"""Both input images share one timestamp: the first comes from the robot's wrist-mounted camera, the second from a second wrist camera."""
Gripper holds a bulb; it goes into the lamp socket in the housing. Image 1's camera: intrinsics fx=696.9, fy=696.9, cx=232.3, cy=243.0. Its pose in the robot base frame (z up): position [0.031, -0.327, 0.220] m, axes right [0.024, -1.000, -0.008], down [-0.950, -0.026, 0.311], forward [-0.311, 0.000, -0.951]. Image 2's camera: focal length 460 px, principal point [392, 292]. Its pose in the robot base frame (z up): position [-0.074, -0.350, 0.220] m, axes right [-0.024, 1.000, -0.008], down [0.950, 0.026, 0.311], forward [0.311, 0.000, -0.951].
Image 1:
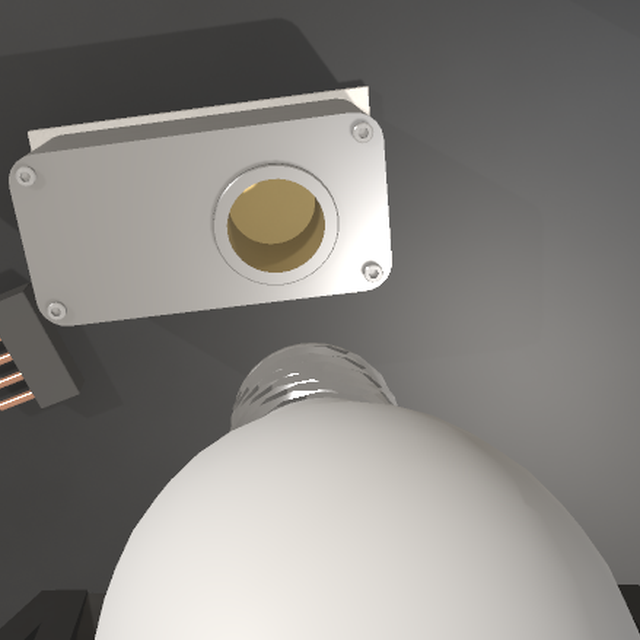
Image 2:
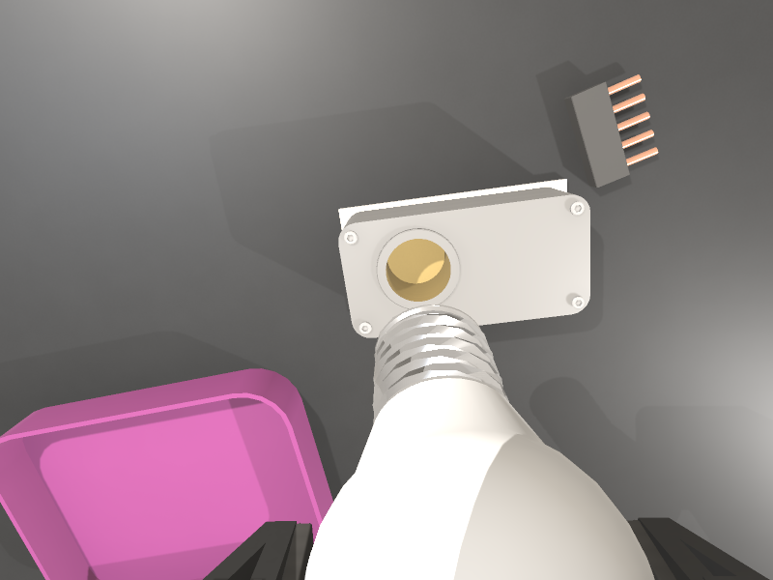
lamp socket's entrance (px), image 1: [276, 226]
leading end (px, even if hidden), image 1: [312, 418]
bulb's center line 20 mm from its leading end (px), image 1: [322, 477]
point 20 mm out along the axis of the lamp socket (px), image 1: [280, 250]
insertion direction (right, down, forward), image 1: [0.01, -0.31, 0.95]
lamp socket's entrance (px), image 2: [418, 270]
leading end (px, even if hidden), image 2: [430, 350]
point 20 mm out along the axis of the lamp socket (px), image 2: [420, 285]
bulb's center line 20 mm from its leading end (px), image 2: [440, 411]
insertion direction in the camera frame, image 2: [0.01, -0.31, 0.95]
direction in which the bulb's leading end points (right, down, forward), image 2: [-0.03, -0.48, 0.88]
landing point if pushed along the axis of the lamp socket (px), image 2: [415, 258]
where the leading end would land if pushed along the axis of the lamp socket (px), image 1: [280, 245]
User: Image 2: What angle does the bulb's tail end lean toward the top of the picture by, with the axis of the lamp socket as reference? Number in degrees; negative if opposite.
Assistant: -10
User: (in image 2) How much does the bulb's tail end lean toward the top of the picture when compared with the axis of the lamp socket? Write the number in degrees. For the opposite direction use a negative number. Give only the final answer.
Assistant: -10
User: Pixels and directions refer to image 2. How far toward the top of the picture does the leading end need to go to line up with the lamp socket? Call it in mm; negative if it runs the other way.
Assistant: -5.3
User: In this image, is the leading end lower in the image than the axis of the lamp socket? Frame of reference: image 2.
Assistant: no
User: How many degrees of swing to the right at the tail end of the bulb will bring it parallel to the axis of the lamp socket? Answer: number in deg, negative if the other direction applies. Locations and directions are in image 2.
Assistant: -2
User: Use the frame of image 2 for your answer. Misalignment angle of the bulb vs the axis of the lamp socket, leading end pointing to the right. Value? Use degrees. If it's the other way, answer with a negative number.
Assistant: -2
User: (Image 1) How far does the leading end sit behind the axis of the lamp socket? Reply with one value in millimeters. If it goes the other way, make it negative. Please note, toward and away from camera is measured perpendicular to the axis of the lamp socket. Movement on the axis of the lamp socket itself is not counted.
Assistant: +5.5
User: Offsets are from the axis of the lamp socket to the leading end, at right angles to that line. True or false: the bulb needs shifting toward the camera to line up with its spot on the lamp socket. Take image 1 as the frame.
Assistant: True
